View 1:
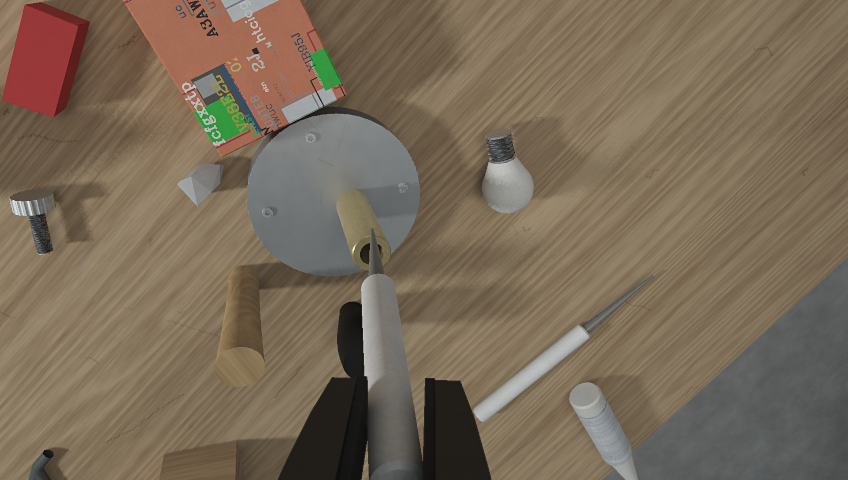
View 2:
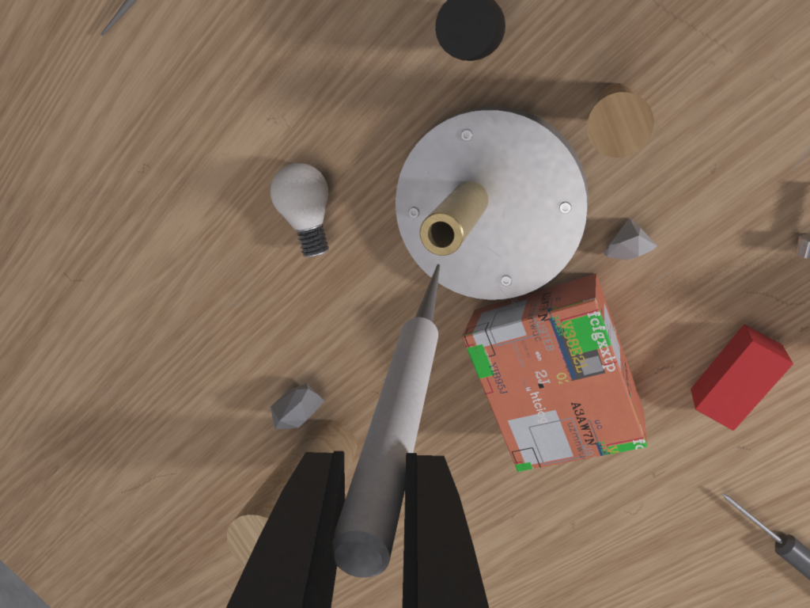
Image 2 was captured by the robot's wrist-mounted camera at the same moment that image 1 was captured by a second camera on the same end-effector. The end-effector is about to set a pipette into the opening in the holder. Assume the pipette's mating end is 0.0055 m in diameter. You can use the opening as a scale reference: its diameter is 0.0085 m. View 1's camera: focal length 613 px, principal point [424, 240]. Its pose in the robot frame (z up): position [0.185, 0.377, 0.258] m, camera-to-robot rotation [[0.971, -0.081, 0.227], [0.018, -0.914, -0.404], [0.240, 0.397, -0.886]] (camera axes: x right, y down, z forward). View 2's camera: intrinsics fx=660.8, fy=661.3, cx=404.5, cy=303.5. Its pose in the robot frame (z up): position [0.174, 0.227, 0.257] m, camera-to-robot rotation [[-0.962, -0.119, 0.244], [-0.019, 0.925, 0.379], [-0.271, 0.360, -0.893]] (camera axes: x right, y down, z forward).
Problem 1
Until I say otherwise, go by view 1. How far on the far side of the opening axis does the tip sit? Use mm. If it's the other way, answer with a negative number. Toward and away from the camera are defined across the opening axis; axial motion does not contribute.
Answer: -9
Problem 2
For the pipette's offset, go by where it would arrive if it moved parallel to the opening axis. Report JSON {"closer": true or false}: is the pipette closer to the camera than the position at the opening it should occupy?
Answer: {"closer": true}
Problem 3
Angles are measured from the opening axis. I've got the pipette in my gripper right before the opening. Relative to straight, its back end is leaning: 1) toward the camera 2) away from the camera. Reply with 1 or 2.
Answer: 1
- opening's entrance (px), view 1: [371, 253]
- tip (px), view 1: [372, 229]
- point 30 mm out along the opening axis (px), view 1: [387, 293]
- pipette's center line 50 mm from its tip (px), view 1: [378, 293]
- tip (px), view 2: [438, 265]
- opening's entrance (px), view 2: [441, 234]
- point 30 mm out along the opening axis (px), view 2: [416, 264]
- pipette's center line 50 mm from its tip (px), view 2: [418, 338]
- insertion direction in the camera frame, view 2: [0.27, -0.36, 0.89]
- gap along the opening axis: 1 mm
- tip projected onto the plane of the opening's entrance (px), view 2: [439, 264]
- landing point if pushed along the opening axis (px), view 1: [371, 228]
